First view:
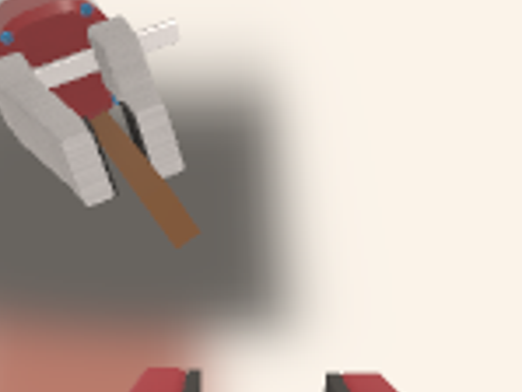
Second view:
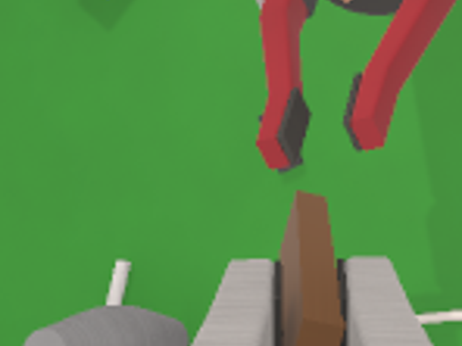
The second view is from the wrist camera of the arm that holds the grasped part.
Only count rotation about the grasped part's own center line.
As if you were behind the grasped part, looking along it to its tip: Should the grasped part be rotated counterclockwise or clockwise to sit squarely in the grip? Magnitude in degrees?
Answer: counterclockwise, 15°
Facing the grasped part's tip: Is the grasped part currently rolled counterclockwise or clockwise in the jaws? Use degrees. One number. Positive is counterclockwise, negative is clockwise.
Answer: 15
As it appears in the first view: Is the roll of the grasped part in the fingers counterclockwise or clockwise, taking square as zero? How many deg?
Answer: counterclockwise, 15°
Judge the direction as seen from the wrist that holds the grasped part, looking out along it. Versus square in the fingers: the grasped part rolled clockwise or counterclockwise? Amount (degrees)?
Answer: clockwise, 15°
